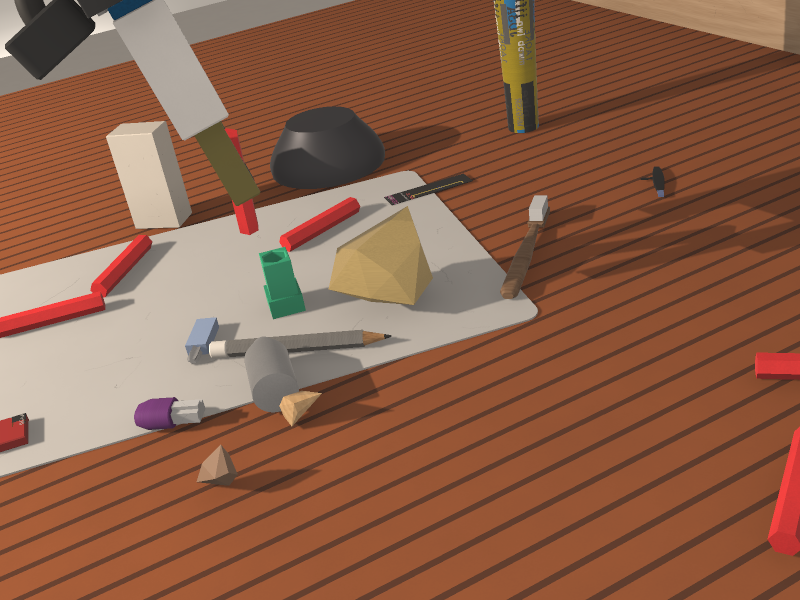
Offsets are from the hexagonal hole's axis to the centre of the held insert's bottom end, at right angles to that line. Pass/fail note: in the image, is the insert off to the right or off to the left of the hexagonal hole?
Off to the left
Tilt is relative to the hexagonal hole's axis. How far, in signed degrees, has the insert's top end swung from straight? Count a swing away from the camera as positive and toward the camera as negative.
-16°
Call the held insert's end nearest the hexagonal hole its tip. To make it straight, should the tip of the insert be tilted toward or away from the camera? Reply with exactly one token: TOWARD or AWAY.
TOWARD
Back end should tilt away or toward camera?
away
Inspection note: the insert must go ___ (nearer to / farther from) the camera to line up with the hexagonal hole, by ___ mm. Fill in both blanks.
Nearer to, 3.6 mm
